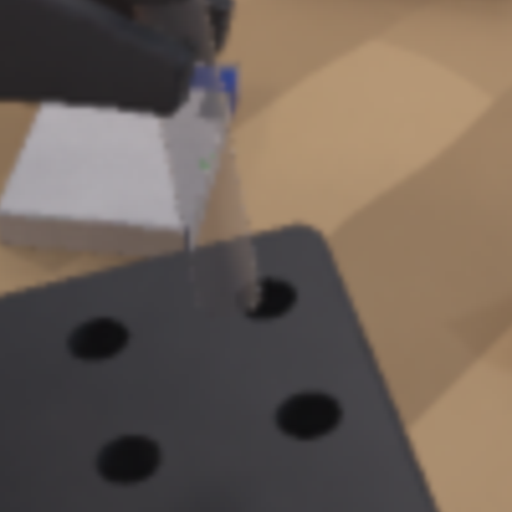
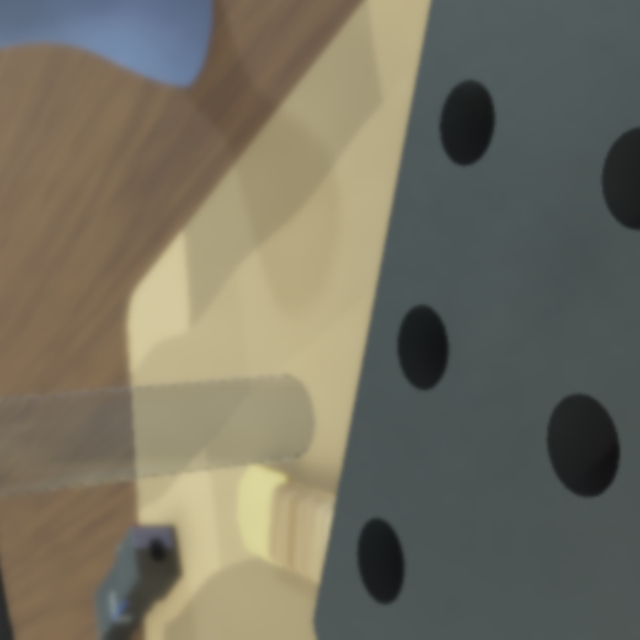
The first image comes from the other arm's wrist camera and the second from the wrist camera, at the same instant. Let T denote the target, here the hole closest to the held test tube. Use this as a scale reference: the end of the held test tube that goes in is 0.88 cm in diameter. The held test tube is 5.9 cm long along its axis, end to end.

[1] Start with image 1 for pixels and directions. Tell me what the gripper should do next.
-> Swing the held test tube's back end 4° toward the camera, pivoting on its leading end. Move the held test tube 8.6 mm right and 3.6 mm toward the camera. Then guide it straight in.
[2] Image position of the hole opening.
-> (308, 415)
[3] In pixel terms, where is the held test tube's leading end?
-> (230, 300)
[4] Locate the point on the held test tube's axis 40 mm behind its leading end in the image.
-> (179, 48)
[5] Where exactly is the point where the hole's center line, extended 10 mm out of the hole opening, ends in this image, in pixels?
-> (302, 365)
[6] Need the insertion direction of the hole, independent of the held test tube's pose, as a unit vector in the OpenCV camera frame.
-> [0.11, 0.68, 0.73]
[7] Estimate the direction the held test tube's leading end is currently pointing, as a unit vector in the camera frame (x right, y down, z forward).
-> [0.15, 0.73, 0.67]
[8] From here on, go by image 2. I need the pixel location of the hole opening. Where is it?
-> (422, 347)
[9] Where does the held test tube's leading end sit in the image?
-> (294, 415)
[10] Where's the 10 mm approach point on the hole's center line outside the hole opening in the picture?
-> (349, 346)
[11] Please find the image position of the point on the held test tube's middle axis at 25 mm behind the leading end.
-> (69, 439)
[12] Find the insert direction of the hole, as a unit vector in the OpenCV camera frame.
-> [0.91, 0.09, 0.41]
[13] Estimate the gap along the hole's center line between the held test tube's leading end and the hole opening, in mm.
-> 20.7 mm
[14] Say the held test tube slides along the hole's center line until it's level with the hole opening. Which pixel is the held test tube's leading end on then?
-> (456, 414)
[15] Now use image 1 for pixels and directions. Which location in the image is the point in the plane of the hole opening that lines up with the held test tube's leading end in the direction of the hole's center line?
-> (247, 406)
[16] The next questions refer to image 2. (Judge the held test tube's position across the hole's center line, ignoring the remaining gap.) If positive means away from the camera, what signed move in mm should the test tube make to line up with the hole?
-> +5.7 mm
